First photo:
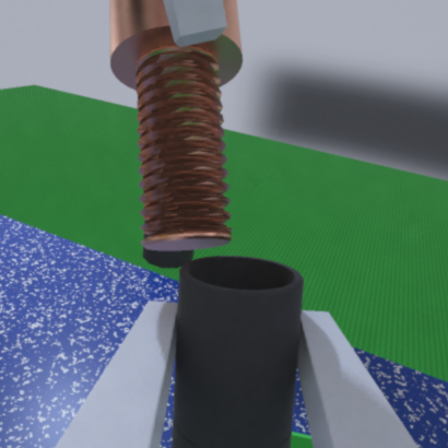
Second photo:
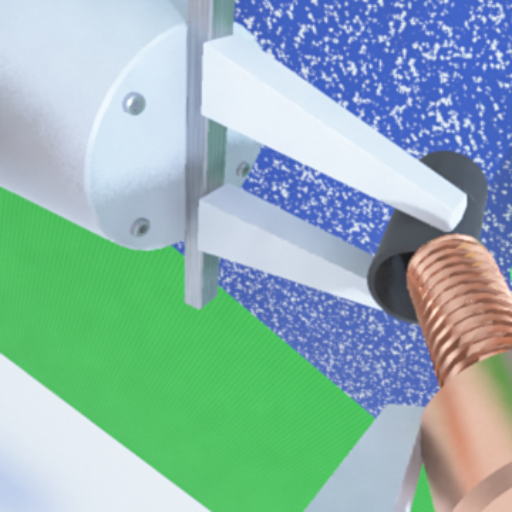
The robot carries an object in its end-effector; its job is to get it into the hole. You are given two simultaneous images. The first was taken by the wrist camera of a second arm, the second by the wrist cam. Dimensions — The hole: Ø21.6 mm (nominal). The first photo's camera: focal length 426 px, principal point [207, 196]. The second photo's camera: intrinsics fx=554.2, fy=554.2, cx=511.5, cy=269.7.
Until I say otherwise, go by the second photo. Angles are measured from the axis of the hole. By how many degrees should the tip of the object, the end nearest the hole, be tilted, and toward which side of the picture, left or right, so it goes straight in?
21° to the right

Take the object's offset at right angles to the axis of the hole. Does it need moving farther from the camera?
Yes.

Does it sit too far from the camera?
No.

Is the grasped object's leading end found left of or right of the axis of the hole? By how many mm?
6 mm right

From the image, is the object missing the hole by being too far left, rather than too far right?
No
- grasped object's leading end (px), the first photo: [187, 245]
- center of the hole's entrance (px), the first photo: [240, 271]
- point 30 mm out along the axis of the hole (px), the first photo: [250, 120]
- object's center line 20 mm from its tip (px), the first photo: [182, 156]
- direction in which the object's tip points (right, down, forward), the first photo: [0.07, 0.97, -0.23]
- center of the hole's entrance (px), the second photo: [418, 288]
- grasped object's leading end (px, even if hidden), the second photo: [449, 269]
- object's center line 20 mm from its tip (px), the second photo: [473, 327]
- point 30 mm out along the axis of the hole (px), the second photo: [389, 385]
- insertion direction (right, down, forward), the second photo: [0.05, -0.61, 0.79]
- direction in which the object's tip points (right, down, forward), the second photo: [-0.32, -0.58, 0.75]
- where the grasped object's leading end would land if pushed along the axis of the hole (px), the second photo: [451, 259]
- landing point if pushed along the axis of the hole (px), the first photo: [187, 261]

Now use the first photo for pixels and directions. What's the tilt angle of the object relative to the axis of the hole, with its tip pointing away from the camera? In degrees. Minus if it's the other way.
-21

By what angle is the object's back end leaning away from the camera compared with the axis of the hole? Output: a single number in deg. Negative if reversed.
21

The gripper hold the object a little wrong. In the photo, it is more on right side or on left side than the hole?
Left side

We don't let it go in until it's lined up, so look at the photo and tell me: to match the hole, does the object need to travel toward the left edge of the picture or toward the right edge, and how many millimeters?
Toward the right edge, 11 mm
